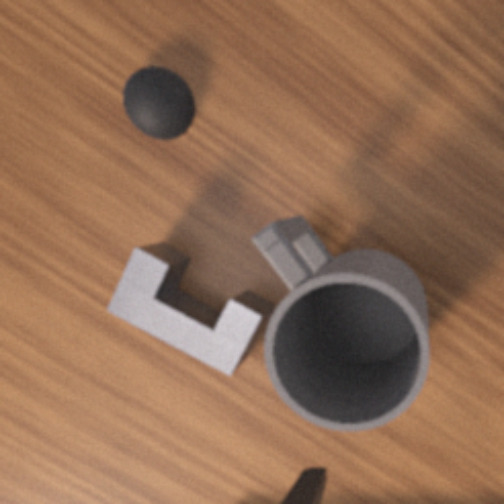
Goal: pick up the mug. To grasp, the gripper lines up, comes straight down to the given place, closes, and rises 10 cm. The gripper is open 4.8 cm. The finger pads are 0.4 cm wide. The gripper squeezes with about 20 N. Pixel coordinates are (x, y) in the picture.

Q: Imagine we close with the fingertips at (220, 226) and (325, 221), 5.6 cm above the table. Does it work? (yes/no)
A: no
